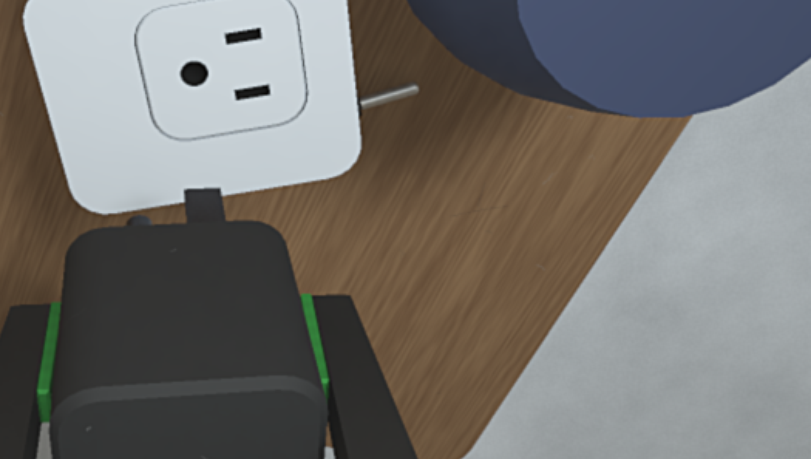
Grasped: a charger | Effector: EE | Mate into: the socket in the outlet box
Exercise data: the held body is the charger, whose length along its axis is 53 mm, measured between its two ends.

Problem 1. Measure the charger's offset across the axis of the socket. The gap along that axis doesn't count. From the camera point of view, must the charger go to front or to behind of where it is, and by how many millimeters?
To front, 11.7 mm

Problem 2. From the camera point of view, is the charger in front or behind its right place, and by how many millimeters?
Behind, 11.7 mm

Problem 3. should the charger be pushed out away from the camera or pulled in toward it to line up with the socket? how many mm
pulled in toward the camera, 11.7 mm

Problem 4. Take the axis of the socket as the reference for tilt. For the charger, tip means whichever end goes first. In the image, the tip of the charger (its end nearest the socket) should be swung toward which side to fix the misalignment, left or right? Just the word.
right

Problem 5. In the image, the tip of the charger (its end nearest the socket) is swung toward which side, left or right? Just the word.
left

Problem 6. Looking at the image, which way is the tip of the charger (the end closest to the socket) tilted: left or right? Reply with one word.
left

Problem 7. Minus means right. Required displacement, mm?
-11.1 mm

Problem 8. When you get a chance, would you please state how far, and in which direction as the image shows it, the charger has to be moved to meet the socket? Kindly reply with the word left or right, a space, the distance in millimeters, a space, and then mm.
right 11.1 mm

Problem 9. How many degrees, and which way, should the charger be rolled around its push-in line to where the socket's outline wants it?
9° counterclockwise.

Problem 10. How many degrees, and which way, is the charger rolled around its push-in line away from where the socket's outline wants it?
9° clockwise.

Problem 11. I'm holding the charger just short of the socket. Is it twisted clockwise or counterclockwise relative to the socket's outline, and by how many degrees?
Clockwise, 9 degrees.
